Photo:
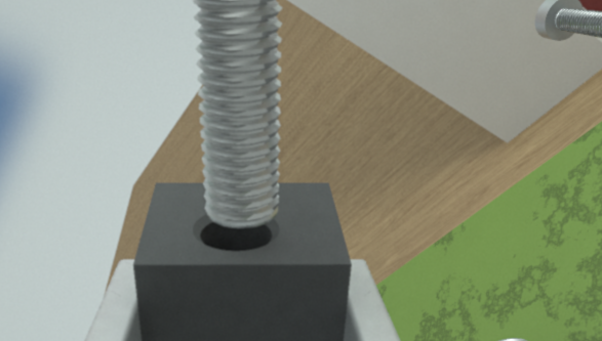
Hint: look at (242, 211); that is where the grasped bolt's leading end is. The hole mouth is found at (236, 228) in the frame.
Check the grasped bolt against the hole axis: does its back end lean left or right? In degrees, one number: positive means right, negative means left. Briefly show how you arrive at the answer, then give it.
Leading end at (242, 211)
50 mm back along its center line: (237, 17)
If it were straight, that would be at (241, 16)
The difference has a component of 3.9 px left
At about 4.44 px/mm, that's 3.9 / 4.44 = 0.9 mm
Its back end leans asin(0.9 / 50) = 1° that way, so its leading end points right
=> -1
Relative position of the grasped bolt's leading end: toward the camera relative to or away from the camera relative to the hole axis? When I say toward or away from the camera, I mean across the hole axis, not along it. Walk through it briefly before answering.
Leading end at (242, 211), hole at (236, 228)
Gap along the axis ≈ 7.3 mm
Pushed straight in, it lands at (242, 234)
Its miss has a component of 6.3 px toward the camera
Scale that way ≈ 1.8 px/mm
Offset = 6.3 / 1.8 = 3.5 mm
=> Toward
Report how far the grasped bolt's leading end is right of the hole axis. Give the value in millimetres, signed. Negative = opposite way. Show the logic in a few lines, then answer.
Leading end at (242, 211), hole at (236, 228)
Gap along the axis ≈ 7.3 mm
Pushed straight in, it lands at (242, 234)
Its miss has a component of 6.0 px right
Scale that way ≈ 3.62 px/mm
Offset = 6.0 / 3.62 = 1.7 mm
=> 1.7
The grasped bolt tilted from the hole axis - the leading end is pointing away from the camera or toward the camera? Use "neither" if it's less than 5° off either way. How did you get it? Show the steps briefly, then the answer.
If it were straight, the grasped bolt would be seen about 62° from end-on
It's seen about 61° from end-on
Its back end leans 62 - 61 = 1° toward the camera, so its leading end points away from the camera
=> neither
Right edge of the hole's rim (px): (272, 228)
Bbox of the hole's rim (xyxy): [199, 211, 272, 247]
